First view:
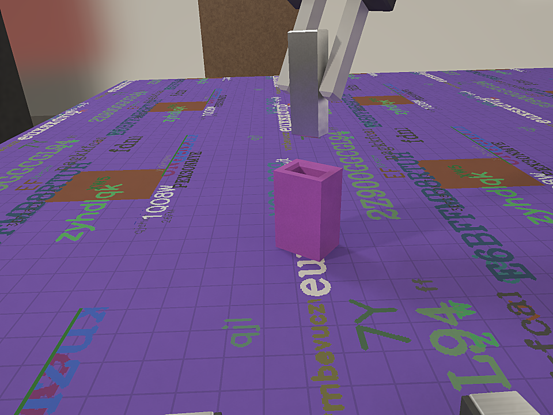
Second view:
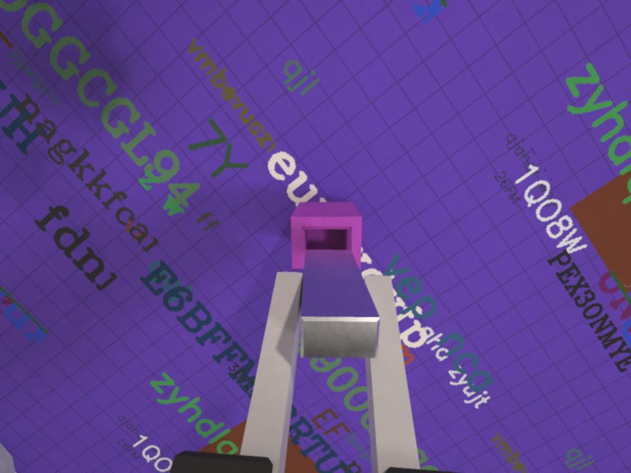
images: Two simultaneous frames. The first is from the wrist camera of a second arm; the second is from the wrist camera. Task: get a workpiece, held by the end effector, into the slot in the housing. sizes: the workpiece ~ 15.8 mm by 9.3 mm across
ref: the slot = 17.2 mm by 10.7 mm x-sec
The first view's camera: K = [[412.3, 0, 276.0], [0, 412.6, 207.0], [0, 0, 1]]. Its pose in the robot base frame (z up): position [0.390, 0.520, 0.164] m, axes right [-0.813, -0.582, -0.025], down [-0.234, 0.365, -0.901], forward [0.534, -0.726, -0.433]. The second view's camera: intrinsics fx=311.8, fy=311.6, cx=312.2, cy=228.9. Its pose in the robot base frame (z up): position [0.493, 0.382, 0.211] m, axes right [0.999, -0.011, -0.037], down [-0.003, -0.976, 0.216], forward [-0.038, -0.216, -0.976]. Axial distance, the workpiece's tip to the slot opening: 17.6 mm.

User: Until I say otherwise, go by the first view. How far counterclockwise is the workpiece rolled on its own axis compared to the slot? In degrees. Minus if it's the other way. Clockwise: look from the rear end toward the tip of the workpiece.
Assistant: -1

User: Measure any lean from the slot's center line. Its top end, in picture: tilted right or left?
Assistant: left

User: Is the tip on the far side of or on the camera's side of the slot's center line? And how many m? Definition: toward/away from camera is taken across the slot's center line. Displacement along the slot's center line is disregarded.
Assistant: far side, 0.0020 m

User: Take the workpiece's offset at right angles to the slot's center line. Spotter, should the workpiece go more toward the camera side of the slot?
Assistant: Yes

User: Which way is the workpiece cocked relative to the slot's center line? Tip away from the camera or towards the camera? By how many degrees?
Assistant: towards, 2 deg

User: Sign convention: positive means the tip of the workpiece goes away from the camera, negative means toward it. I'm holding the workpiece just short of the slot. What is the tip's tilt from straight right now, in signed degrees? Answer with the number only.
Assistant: -2

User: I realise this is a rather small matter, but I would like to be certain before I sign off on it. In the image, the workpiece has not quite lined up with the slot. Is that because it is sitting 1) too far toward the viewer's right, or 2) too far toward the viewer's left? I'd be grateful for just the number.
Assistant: 1

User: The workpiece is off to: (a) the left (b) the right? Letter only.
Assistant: b
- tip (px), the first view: (309, 134)
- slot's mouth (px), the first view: (308, 169)
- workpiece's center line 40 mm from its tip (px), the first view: (308, 48)
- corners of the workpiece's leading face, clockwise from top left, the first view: (293, 134), (302, 131), (326, 134), (318, 138)
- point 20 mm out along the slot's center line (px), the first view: (308, 130)
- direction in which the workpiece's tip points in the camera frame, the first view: [0.05, 0.91, 0.41]
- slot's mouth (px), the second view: (326, 243)
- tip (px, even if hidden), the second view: (327, 262)
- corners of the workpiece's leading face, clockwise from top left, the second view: (307, 250), (349, 251), (348, 273), (306, 272)
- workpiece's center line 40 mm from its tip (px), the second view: (336, 319)
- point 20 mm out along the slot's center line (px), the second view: (326, 258)
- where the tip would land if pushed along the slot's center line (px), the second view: (327, 248)
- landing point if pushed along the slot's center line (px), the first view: (309, 167)
